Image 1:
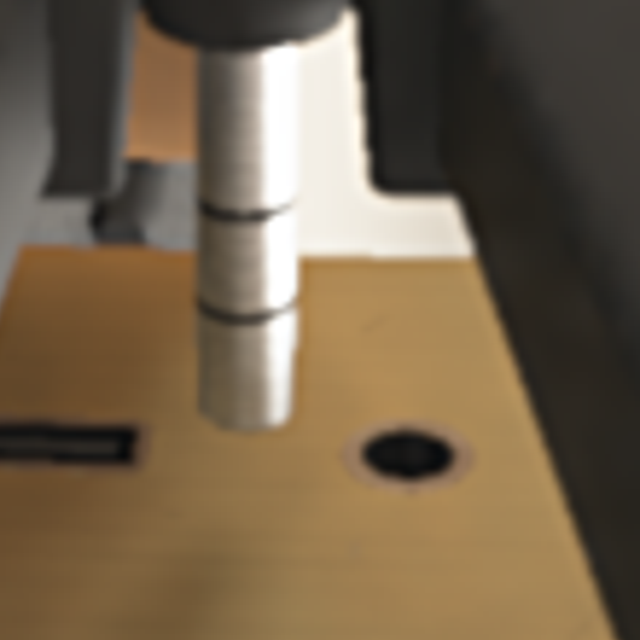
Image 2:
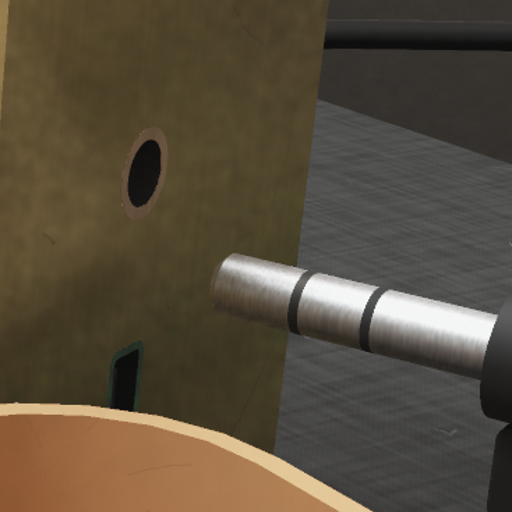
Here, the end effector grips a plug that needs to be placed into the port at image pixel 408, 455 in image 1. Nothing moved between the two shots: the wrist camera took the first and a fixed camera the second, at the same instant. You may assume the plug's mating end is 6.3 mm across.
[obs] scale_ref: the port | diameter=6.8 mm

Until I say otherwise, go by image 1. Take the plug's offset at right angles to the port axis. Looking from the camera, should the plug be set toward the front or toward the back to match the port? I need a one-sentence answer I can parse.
It should be set toward the back.
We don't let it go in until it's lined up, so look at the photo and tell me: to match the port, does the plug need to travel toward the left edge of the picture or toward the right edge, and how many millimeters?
Toward the right edge, 11.3 mm
